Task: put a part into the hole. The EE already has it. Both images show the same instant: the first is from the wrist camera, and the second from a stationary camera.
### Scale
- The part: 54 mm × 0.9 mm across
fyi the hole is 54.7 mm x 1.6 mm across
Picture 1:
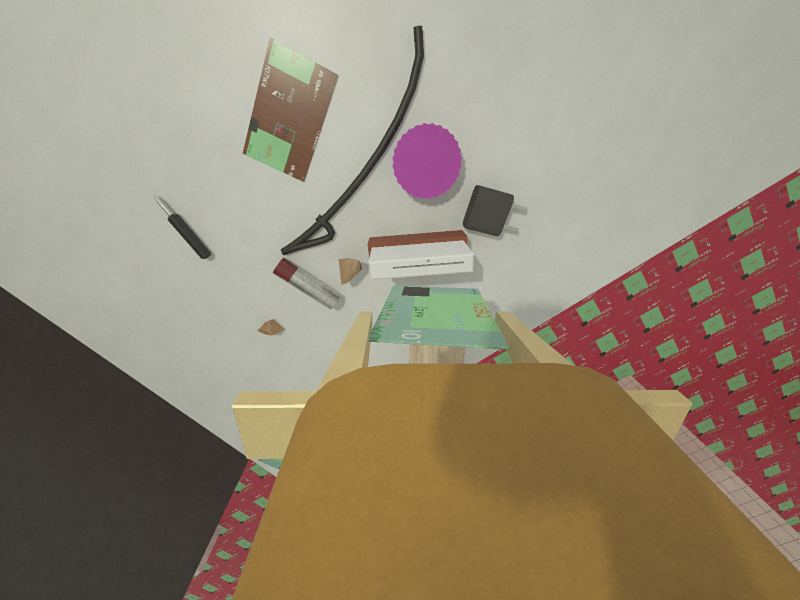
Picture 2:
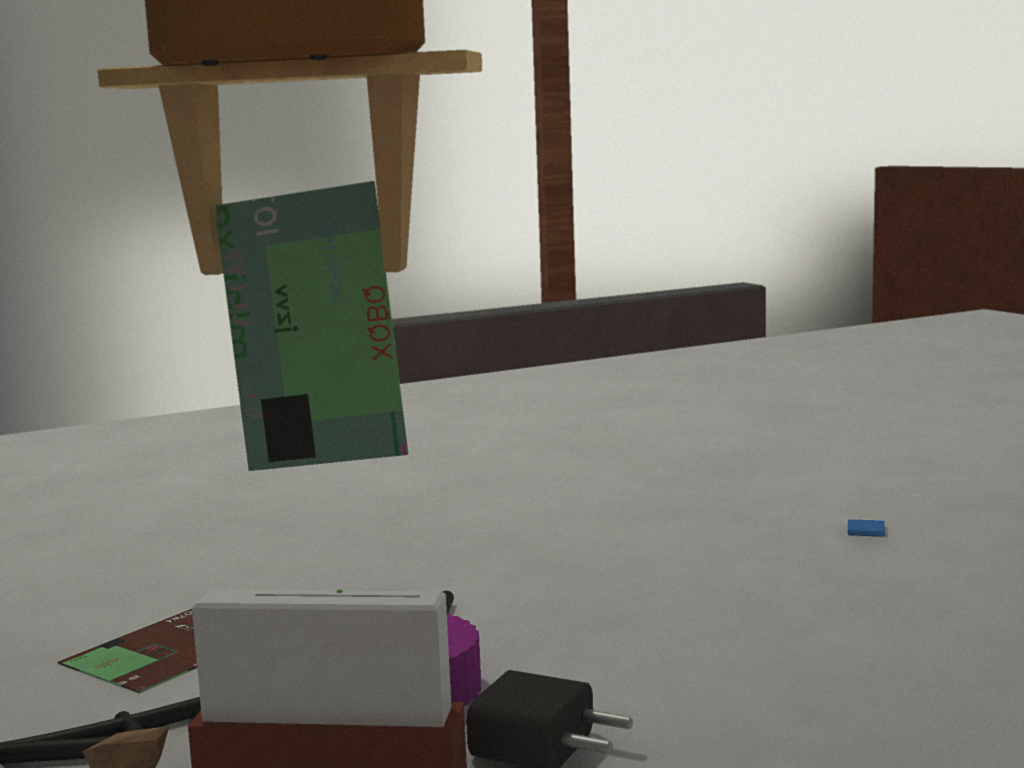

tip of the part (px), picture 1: x=435, y=287
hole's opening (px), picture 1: x=428, y=265
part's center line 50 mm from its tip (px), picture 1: x=435, y=313
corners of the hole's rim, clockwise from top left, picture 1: x=394, y=266, x=463, y=261, x=463, y=263, x=394, y=268
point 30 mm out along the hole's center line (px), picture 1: x=432, y=279
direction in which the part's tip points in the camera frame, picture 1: [0.10, -0.29, 0.95]
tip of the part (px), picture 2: x=327, y=463
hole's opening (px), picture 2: x=336, y=595
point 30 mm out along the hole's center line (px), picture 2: x=330, y=506
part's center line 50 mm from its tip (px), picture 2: x=307, y=306
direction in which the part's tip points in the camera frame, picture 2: [0.12, 0.99, 0.03]
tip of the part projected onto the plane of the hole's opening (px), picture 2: x=336, y=595
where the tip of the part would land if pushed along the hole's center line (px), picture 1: x=428, y=265
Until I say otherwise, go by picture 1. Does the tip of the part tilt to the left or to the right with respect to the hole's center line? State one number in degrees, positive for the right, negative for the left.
4
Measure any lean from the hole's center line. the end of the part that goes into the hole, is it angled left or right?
right
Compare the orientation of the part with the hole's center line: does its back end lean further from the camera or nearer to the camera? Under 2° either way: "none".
nearer
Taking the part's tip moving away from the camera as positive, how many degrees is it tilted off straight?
10°
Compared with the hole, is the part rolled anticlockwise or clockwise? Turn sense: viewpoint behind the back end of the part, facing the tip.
clockwise
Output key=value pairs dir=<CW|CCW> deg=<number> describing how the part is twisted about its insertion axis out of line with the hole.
dir=CW deg=5
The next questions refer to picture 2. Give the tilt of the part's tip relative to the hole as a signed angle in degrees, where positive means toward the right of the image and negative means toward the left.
+3°
